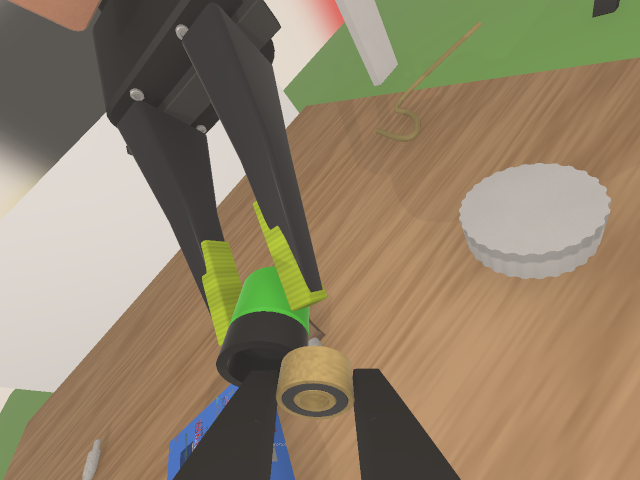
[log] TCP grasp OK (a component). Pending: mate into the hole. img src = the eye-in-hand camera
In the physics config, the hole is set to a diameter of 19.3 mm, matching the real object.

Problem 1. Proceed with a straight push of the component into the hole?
Not yet. Tilt the component's tail end 3° to the right, pivoting on its leading end. Move the component 14.5 mm to the left and 3.0 mm further from the camera. Then guide it straight in.

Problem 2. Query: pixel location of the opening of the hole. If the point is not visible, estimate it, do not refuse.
(262, 369)

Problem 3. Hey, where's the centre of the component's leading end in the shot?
(316, 367)

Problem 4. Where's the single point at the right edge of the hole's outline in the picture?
(297, 370)

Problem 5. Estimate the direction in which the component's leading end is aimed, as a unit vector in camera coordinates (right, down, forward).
[0.03, -0.51, 0.86]

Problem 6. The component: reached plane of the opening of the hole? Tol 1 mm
yes

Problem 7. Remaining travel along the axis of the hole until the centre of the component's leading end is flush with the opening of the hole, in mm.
0.7 mm

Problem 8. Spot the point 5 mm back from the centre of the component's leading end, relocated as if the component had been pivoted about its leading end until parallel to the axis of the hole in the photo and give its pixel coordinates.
(316, 387)

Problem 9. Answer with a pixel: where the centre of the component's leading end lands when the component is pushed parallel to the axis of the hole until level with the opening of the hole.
(316, 365)
